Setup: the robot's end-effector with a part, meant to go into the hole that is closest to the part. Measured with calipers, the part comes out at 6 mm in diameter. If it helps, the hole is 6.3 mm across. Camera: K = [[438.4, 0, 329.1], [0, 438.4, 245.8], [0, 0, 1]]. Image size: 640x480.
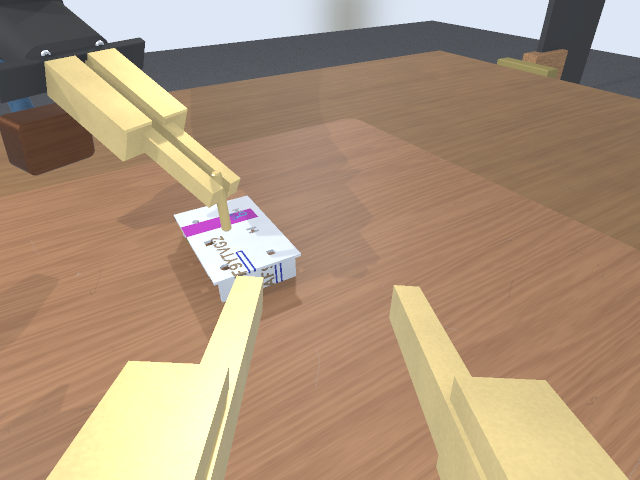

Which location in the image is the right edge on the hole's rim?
(230, 266)

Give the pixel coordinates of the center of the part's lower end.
(226, 229)

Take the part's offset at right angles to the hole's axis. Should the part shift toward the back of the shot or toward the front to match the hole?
Toward the front

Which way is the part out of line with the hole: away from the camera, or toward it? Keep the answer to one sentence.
It is out of line away from the camera.

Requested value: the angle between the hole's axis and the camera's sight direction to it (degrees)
53.6°

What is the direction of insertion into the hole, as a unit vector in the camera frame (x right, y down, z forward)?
[0.00, 0.82, 0.57]

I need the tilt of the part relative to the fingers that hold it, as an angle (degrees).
62.3°

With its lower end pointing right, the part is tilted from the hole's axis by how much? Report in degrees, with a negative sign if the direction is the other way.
1.4

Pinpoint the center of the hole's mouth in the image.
(225, 267)

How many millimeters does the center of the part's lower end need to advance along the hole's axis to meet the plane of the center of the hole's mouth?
23.8 mm

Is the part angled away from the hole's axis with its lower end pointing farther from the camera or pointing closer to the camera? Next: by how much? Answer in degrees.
Closer, 0.6°

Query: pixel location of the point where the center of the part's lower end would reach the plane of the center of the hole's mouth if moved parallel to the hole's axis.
(232, 260)

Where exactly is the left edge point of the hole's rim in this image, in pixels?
(220, 268)
